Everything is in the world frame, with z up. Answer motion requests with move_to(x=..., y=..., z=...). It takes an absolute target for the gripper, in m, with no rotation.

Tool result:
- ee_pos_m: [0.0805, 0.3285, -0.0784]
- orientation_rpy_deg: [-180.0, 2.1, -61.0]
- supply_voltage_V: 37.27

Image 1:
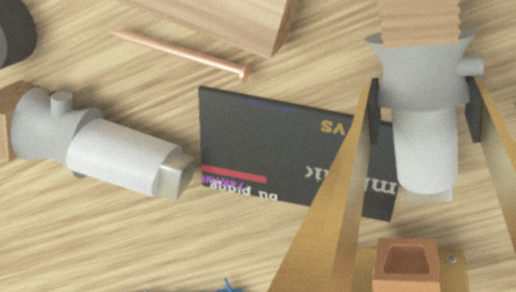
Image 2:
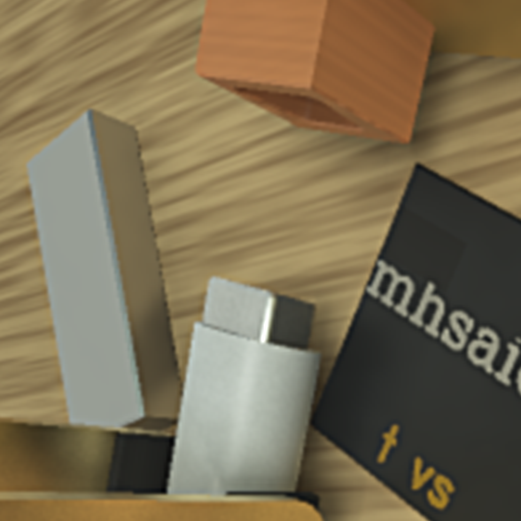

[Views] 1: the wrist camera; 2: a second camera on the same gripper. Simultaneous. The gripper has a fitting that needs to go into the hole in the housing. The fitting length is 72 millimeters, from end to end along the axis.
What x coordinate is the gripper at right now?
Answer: 0.0805 m

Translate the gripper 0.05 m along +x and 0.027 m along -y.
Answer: move_to(x=0.1305, y=0.3015, z=-0.0784)
